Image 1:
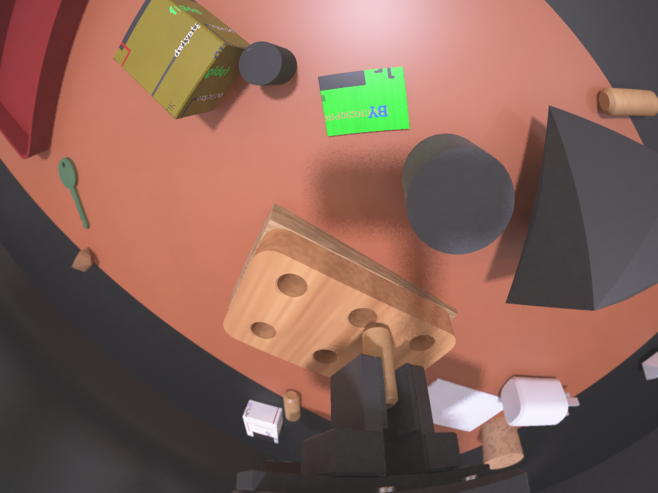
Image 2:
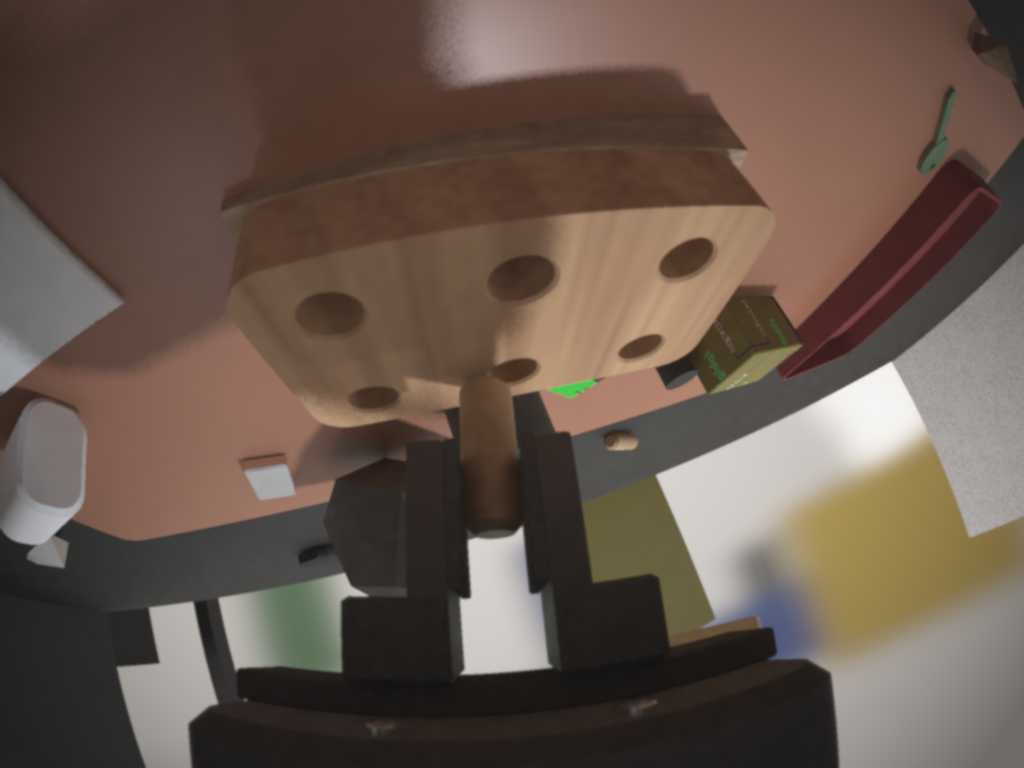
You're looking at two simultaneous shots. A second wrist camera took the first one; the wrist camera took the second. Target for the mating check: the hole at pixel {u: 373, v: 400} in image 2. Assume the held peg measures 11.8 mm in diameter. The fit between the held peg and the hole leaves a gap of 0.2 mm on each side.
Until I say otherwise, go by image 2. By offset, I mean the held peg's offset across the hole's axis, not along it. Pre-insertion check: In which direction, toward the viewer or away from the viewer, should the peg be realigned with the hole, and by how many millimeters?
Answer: Away from the viewer, 2.6 mm
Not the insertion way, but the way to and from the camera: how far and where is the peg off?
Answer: 2.6 mm too close to the camera
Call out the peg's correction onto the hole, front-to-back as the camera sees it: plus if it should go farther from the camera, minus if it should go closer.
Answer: +2.6 mm
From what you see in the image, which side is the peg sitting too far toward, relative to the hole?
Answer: The right
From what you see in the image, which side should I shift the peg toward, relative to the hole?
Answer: The left
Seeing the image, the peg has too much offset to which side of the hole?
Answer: The right
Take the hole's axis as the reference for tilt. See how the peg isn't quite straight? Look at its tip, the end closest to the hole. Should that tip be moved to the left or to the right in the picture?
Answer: Left
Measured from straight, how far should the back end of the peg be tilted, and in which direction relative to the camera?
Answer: 5.3°, away from the camera
